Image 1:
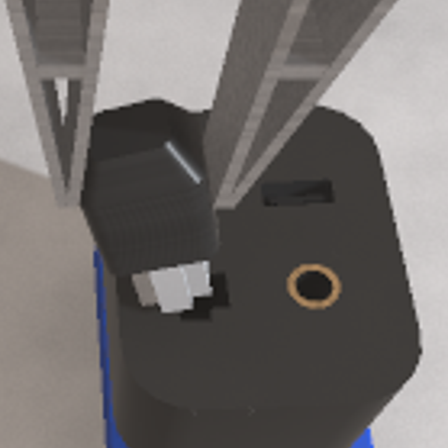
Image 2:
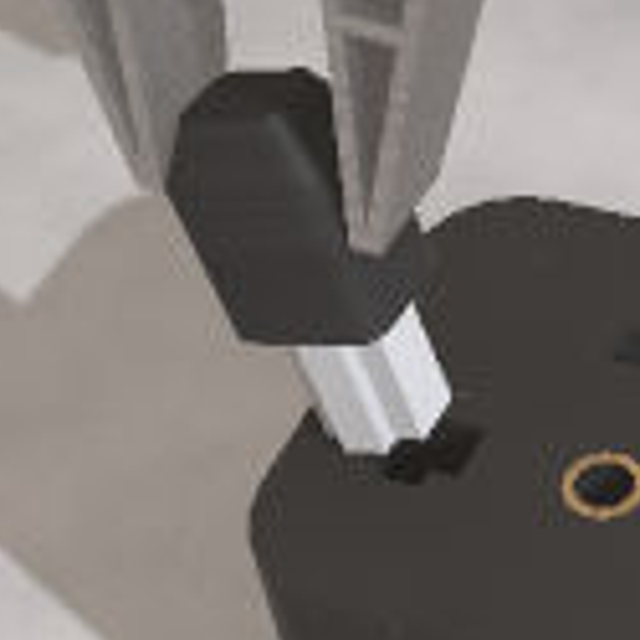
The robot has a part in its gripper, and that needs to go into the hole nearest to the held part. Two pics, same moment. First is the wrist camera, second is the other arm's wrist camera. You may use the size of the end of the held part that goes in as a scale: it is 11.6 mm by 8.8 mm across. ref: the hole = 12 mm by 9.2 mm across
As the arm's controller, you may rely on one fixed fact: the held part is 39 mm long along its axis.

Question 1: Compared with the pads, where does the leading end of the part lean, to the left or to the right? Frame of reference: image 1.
Right
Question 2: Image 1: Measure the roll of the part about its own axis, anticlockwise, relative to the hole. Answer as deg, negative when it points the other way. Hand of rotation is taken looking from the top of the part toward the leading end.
0
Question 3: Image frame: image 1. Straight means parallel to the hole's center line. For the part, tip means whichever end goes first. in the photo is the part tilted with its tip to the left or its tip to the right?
right
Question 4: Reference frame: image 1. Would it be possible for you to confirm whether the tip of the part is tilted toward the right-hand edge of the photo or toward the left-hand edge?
It is tilted toward the right-hand edge.
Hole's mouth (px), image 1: (192, 291)
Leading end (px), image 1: (174, 284)
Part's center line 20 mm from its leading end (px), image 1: (153, 214)
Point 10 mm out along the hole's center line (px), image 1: (200, 261)
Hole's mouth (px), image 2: (419, 441)
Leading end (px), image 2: (391, 418)
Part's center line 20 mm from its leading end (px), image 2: (320, 261)
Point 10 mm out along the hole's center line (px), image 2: (405, 373)
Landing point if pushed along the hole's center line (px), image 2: (393, 430)
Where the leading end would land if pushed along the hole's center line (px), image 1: (173, 289)
